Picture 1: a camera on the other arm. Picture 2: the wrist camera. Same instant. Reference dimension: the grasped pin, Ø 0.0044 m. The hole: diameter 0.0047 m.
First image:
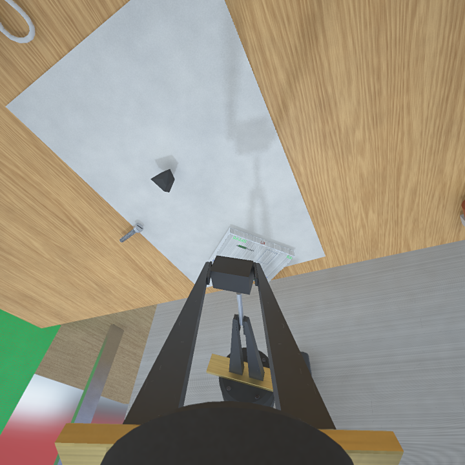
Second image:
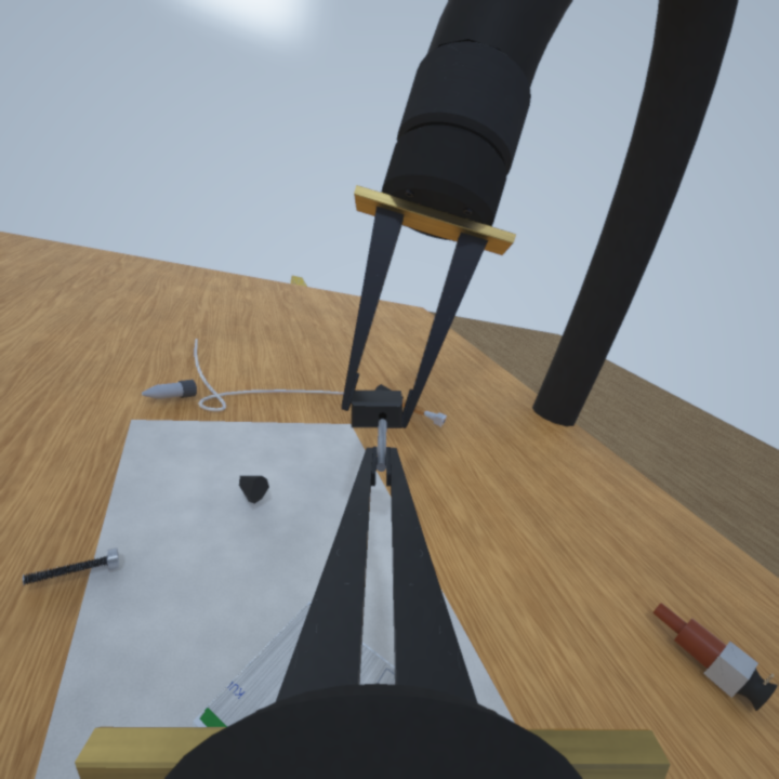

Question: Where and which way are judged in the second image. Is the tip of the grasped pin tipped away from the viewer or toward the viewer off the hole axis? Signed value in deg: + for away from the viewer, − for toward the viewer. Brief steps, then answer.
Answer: If it were straight, the grasped pin would be seen about 24° from end-on
It's seen about 24° from end-on
Its tail end leans 24 - 24 = 0°
Answer: 0
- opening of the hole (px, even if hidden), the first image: (238, 285)
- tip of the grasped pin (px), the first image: (238, 292)
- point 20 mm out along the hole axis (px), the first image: (239, 300)
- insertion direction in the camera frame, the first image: [-0.08, -0.76, -0.64]
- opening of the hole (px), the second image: (382, 416)
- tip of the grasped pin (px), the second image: (382, 422)
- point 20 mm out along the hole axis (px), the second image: (382, 431)
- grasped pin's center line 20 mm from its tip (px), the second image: (382, 439)
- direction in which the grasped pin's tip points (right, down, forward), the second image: [0.00, -0.33, 0.94]
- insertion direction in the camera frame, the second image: [-0.01, -0.33, 0.94]
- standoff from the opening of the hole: 9.2 mm
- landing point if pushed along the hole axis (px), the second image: (382, 416)
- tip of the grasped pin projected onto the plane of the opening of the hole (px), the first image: (238, 285)
